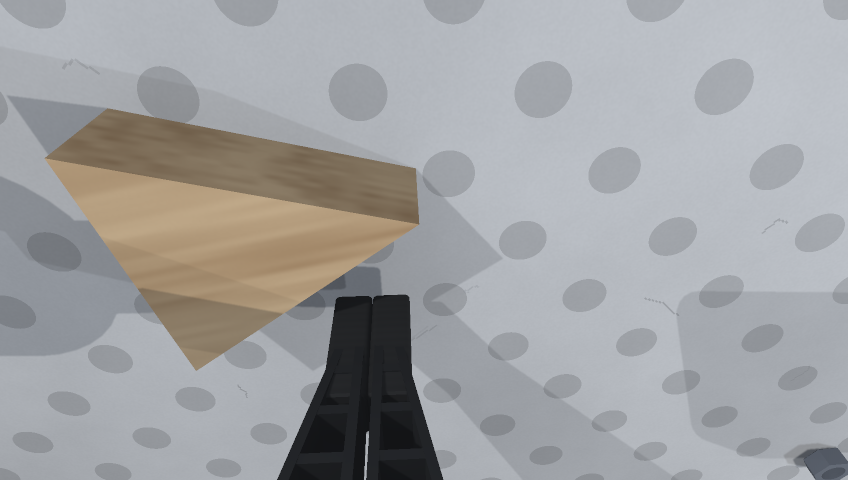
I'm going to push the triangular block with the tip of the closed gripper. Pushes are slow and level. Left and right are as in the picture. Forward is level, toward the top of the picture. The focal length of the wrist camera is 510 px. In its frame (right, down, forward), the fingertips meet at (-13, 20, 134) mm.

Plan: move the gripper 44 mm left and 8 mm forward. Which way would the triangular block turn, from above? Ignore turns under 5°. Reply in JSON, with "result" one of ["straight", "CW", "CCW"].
{"result": "CW"}
